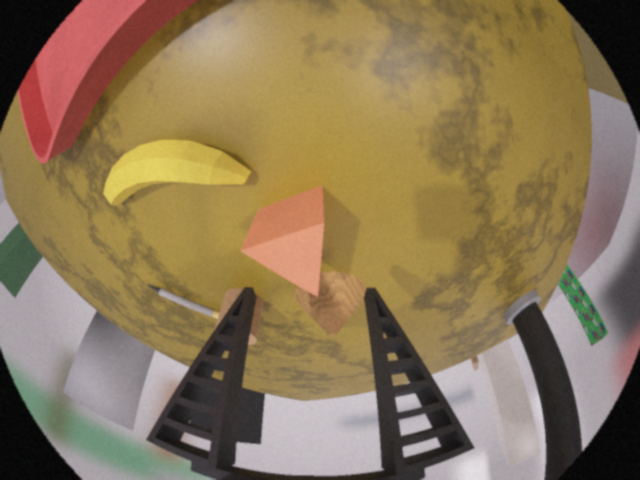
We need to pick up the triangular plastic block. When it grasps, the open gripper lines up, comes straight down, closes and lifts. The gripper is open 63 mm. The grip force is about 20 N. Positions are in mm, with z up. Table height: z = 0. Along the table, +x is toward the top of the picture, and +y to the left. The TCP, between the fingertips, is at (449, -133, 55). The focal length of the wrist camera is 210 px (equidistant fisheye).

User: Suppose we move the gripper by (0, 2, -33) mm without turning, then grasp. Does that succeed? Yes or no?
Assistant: Yes
